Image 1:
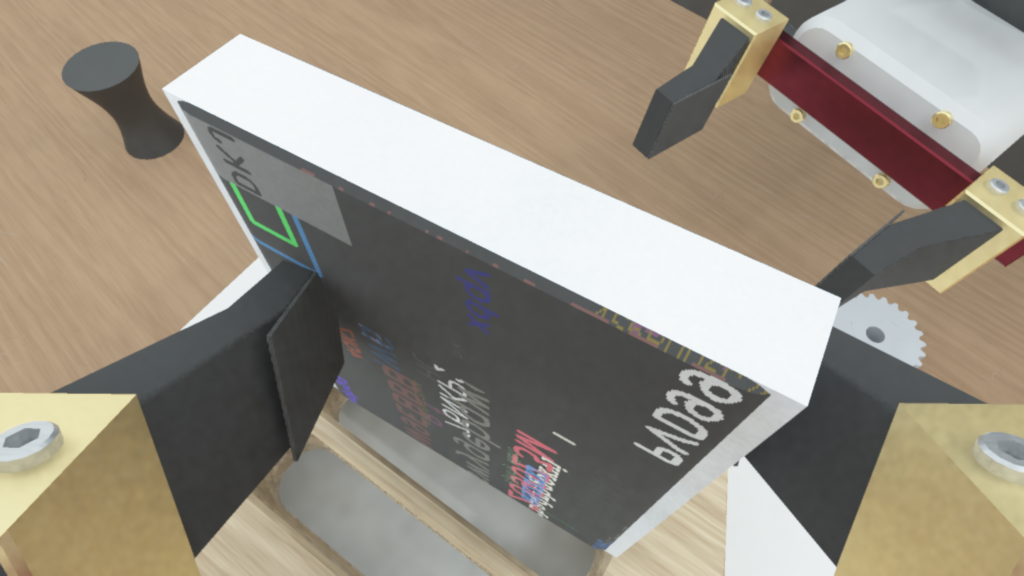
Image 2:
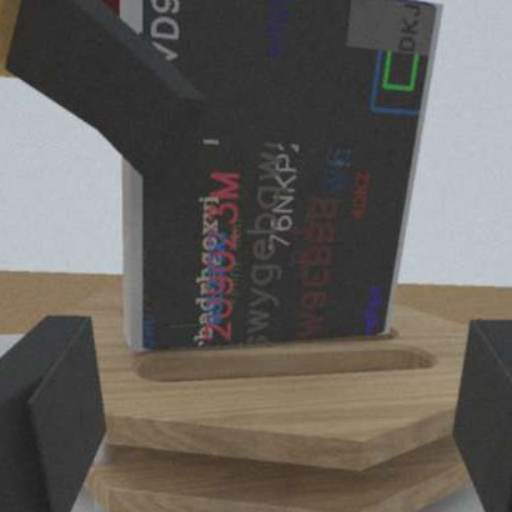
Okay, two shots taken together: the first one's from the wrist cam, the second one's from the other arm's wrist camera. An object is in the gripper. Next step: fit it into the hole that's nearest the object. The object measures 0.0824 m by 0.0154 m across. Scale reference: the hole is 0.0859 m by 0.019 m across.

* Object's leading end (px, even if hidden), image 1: (476, 440)
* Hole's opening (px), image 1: (451, 457)
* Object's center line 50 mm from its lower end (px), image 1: (472, 350)
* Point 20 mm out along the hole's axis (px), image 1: (442, 435)
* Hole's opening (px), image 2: (268, 333)
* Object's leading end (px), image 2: (264, 333)
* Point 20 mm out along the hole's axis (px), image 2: (272, 271)
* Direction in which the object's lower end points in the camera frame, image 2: [-0.08, 0.92, 0.39]
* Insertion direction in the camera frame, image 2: [-0.06, 0.94, 0.33]
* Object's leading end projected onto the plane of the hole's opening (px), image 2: (263, 340)
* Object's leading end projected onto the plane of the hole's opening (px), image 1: (477, 443)

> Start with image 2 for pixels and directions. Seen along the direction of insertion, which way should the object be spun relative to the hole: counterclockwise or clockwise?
It should be spun clockwise.

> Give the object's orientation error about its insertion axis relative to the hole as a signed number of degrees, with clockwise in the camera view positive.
-5°

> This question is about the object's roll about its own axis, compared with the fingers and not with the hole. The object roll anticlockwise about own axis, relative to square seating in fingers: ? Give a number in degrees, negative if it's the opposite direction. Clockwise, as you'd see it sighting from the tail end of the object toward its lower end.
-29

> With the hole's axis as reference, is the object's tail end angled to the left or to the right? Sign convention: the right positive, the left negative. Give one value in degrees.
1

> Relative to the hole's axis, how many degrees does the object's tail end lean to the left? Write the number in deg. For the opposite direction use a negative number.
-1

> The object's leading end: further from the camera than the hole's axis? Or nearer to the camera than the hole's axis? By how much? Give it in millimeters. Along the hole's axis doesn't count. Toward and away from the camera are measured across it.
Nearer, 7.2 mm

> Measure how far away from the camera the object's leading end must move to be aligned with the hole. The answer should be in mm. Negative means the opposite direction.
7.2

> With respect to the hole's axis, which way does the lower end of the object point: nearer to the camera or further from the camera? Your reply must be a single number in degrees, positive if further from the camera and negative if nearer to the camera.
3

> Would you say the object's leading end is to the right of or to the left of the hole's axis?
Left

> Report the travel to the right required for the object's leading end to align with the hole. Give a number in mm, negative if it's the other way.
1.2
